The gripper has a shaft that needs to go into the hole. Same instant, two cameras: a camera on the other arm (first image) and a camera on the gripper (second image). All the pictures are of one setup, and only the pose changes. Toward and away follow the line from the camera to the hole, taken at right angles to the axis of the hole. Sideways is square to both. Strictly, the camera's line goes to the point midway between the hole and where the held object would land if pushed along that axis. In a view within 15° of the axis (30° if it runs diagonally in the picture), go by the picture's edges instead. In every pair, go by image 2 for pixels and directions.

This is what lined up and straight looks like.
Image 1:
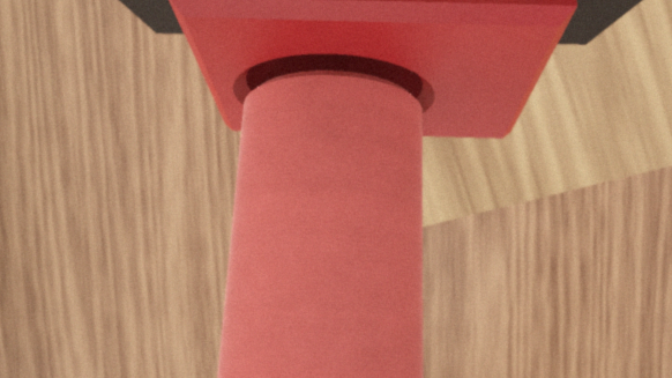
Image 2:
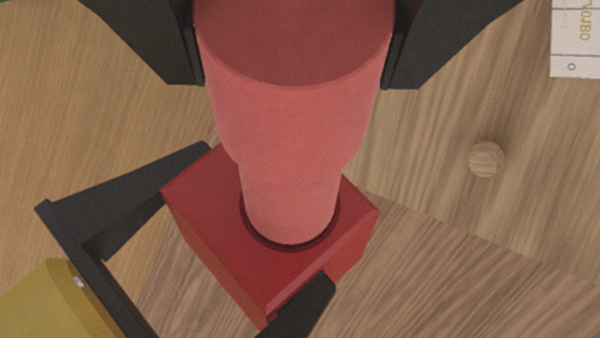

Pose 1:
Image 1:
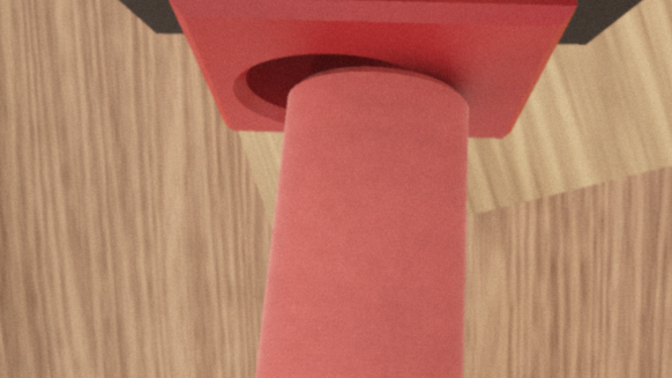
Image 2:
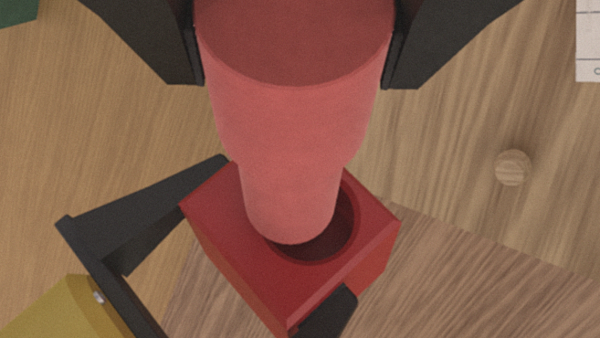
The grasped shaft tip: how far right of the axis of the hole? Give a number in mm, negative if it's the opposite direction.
-6.2

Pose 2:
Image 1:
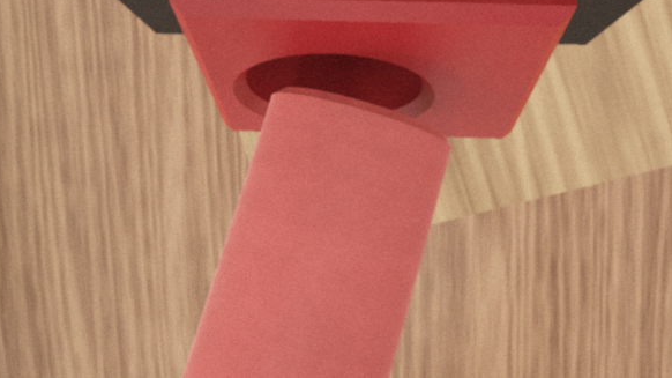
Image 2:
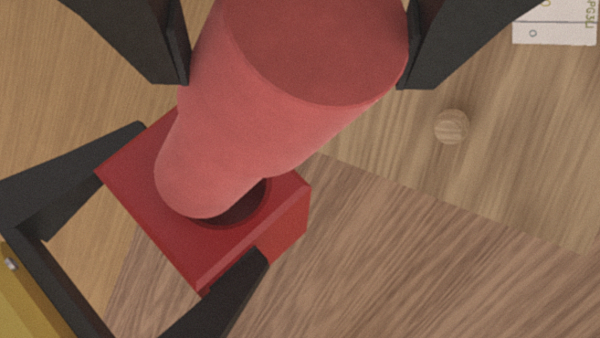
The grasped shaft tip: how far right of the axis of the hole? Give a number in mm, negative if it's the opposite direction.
-6.7

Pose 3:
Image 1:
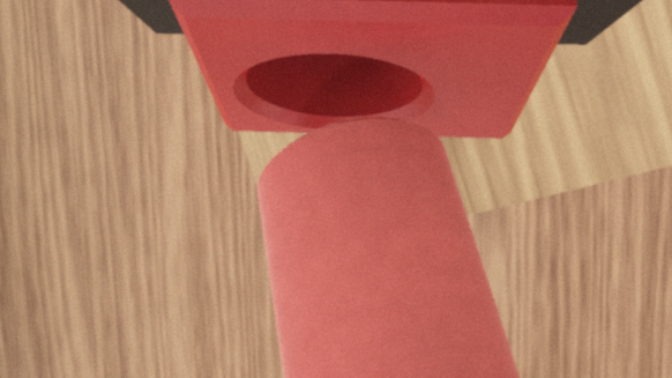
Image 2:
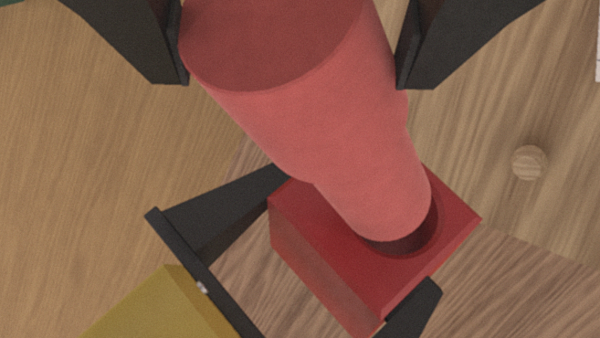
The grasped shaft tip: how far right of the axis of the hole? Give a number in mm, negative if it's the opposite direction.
-4.9

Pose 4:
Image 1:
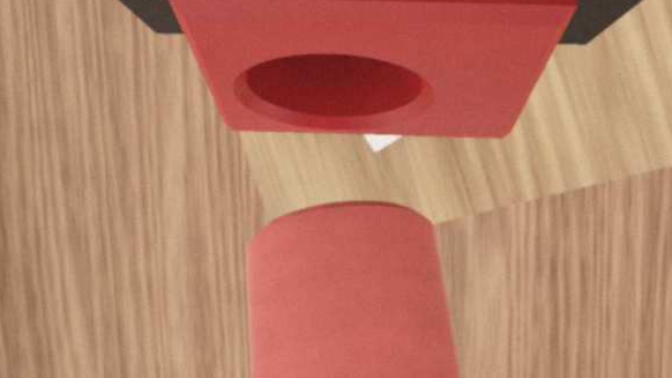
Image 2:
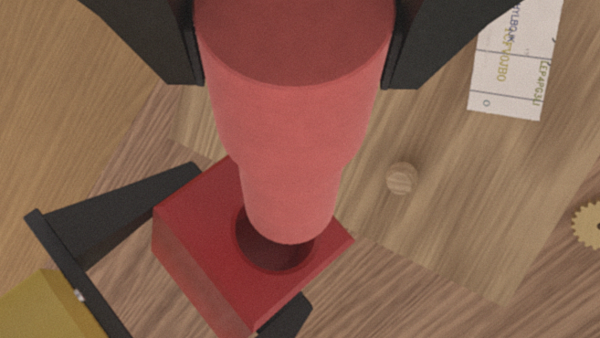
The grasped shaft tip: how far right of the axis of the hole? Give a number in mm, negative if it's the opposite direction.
0.0
